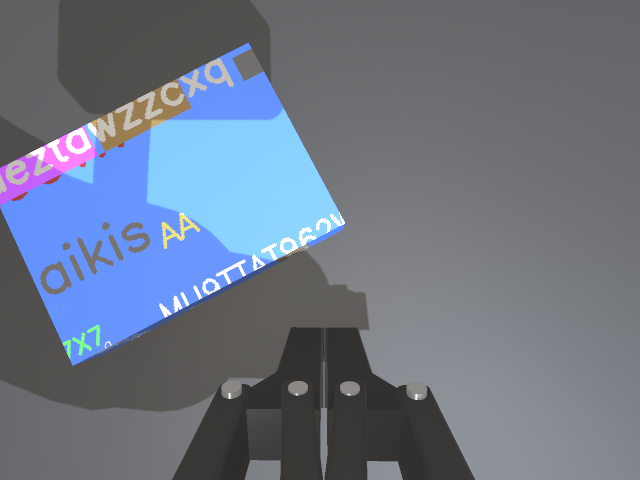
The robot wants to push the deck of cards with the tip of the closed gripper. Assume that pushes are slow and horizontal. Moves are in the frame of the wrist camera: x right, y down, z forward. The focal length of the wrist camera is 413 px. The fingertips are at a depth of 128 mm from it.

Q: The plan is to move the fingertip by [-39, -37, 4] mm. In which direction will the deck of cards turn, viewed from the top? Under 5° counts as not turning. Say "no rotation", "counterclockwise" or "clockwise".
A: no rotation

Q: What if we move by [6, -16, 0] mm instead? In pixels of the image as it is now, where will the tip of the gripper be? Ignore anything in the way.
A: [342, 297]

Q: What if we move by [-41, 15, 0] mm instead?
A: [192, 396]
